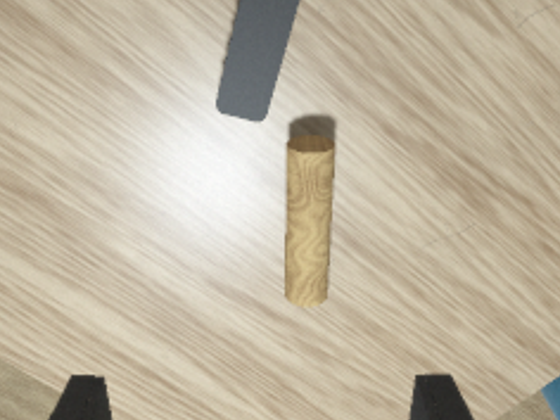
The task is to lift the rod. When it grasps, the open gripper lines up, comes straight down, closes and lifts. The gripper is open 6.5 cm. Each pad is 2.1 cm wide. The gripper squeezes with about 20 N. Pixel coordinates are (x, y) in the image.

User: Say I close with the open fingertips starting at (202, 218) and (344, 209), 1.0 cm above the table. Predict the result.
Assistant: It's held firmly, and lifts cleanly.
